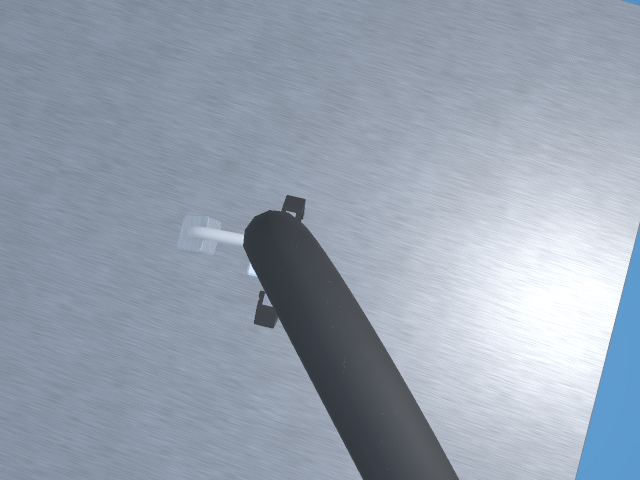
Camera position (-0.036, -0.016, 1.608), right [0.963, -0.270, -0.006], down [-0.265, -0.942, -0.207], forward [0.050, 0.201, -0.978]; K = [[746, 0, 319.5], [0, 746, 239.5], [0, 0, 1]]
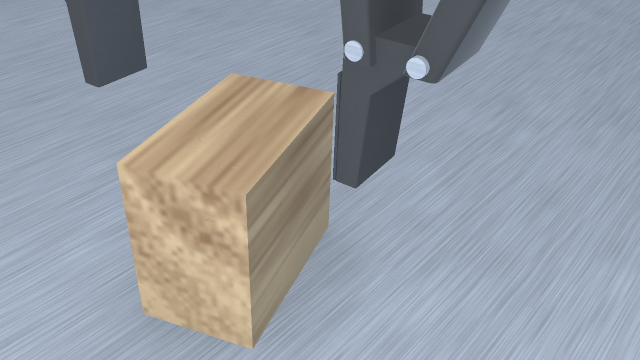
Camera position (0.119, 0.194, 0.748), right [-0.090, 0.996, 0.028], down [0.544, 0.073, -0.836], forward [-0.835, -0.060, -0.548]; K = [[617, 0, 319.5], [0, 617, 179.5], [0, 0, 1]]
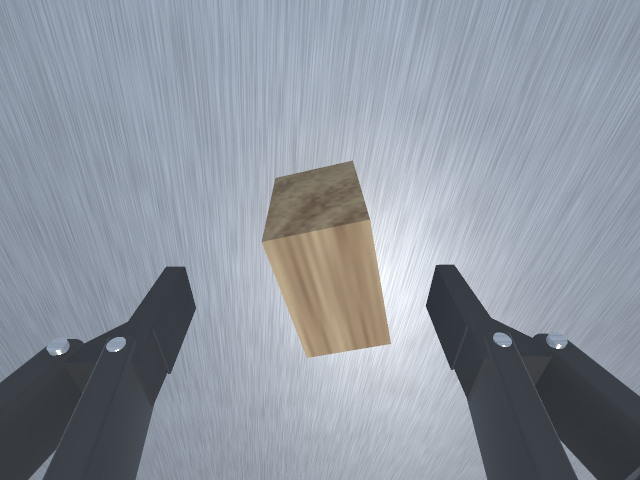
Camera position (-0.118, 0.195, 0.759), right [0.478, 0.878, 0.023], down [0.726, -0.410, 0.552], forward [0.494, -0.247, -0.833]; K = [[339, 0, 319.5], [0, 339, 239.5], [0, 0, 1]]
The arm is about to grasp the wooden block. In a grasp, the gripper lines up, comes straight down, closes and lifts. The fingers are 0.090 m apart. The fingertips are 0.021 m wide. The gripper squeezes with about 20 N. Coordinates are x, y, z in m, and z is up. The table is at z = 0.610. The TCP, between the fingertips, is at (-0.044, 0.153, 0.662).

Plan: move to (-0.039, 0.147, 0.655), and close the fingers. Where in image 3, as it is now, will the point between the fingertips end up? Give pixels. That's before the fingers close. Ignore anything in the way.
(304, 289)

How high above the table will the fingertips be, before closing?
0.045 m

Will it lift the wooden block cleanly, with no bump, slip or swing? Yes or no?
Yes
